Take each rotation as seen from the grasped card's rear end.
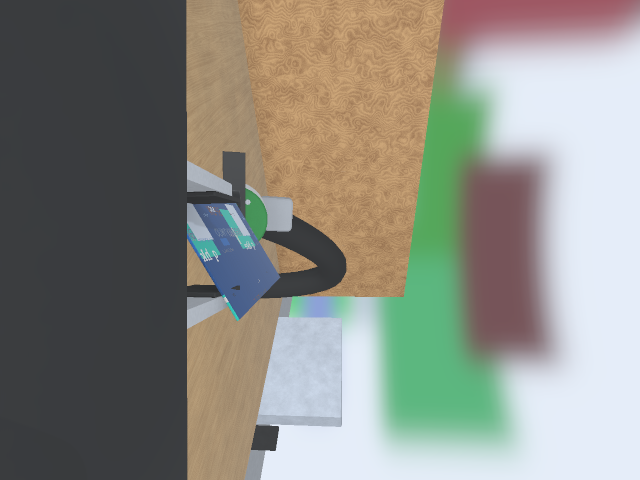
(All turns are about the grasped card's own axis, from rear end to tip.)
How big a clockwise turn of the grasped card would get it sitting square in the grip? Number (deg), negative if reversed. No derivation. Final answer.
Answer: +30
